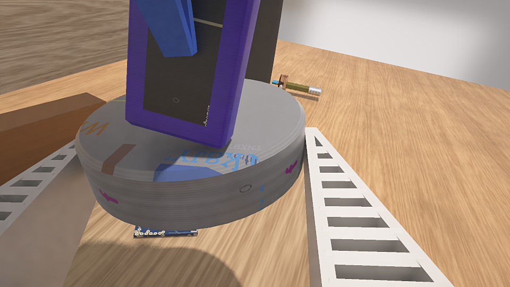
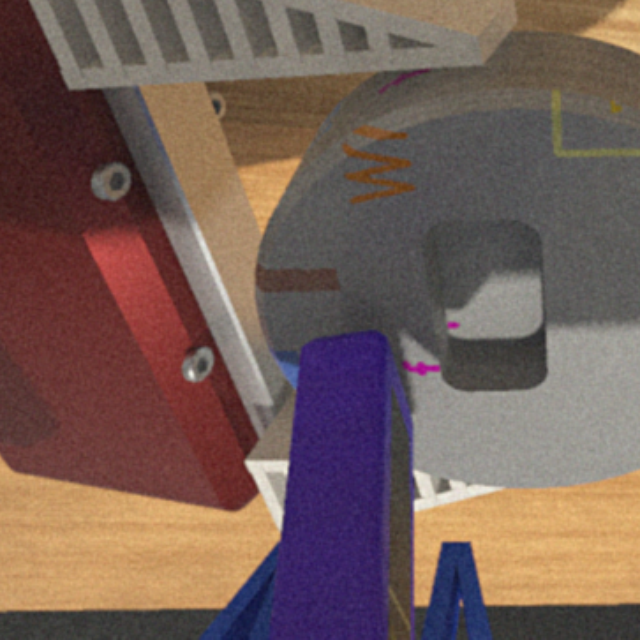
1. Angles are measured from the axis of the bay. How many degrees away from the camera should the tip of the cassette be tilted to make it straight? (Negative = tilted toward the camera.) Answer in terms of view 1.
1.7°
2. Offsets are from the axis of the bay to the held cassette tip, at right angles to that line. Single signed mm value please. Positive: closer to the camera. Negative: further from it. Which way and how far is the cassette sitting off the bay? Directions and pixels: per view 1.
17.1
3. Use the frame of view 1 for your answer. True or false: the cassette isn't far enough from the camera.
True
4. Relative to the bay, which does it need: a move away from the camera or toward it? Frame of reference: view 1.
away
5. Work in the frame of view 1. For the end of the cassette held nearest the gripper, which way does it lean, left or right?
right
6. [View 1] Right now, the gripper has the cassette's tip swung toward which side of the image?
Left
